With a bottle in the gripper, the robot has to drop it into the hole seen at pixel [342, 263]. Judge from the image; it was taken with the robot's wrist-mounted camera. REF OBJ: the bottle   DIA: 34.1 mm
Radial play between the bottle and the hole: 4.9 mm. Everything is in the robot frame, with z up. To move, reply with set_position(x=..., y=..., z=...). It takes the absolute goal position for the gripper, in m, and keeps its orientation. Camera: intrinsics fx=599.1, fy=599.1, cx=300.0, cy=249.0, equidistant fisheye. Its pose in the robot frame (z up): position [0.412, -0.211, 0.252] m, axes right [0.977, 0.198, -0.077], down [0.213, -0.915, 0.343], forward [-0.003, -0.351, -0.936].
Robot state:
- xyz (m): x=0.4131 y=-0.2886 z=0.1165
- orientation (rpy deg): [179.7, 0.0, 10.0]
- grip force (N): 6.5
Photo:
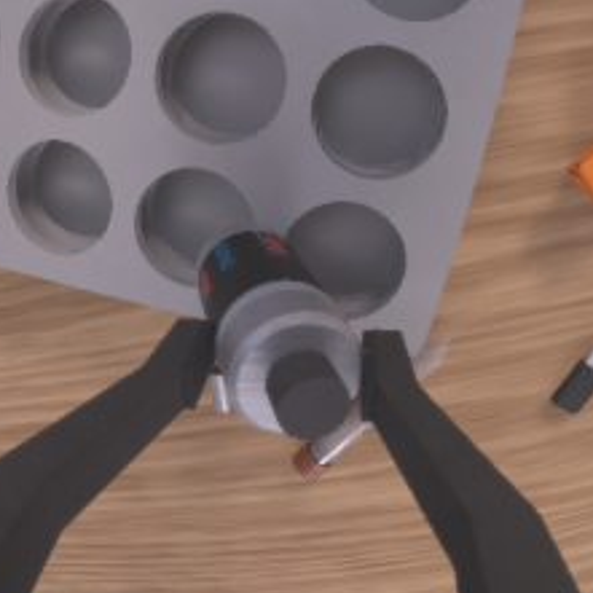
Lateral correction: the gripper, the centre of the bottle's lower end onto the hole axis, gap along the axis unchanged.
set_position(x=0.4451, y=-0.2816, z=0.1165)
